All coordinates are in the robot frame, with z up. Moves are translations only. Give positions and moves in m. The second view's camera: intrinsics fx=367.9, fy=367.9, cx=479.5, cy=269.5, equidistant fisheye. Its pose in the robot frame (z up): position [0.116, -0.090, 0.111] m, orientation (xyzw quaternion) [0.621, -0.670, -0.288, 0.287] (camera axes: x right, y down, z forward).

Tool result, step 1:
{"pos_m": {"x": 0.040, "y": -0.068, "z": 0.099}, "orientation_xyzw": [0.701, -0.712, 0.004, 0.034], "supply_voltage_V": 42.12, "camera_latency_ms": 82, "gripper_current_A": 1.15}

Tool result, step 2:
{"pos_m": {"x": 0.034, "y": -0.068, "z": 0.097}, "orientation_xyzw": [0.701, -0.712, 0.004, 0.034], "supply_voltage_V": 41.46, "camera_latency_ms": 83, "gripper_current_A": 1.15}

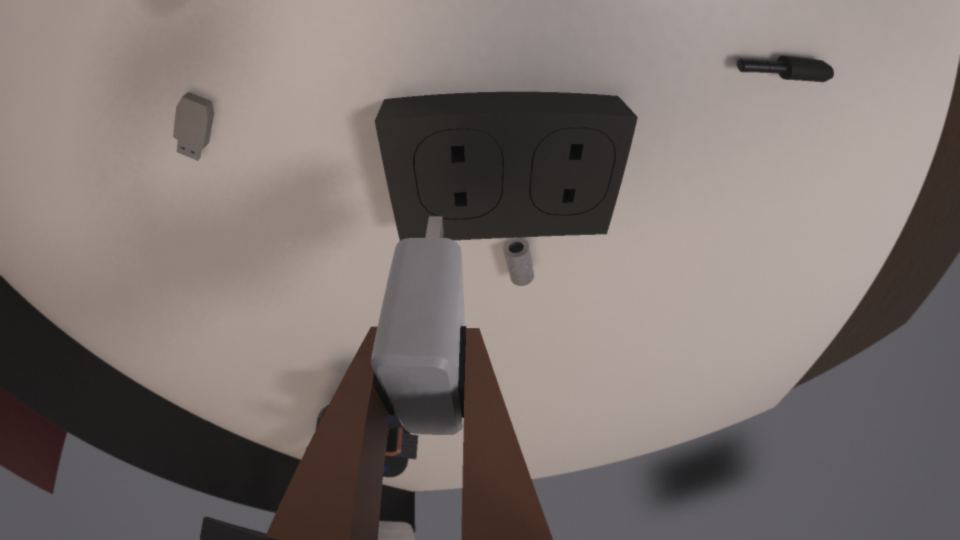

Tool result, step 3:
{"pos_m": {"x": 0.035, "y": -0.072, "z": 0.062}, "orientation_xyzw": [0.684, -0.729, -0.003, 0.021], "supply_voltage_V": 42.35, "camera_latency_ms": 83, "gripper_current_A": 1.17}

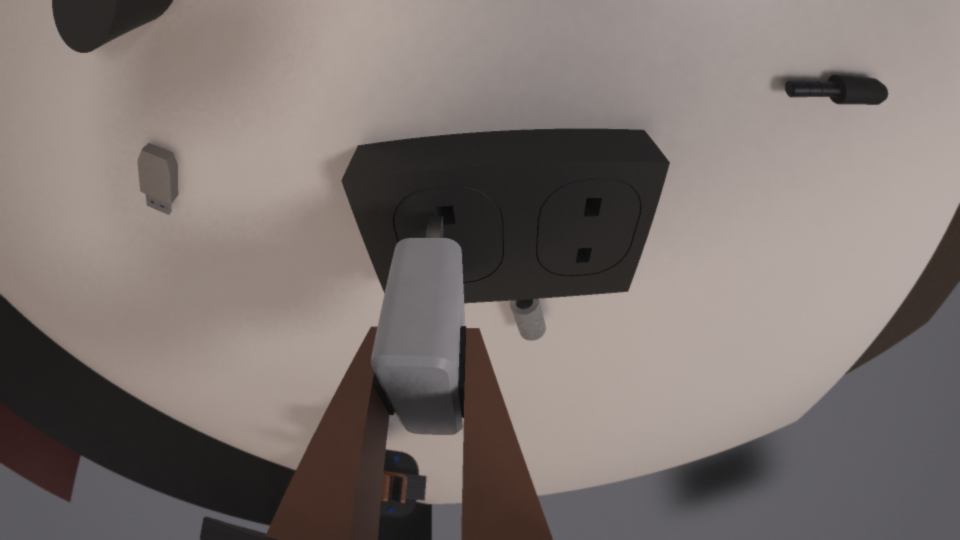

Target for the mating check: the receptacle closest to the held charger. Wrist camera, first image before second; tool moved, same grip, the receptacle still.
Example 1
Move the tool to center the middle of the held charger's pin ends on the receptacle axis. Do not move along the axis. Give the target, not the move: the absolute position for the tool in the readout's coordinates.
{"x": 0.035, "y": -0.076, "z": 0.062}
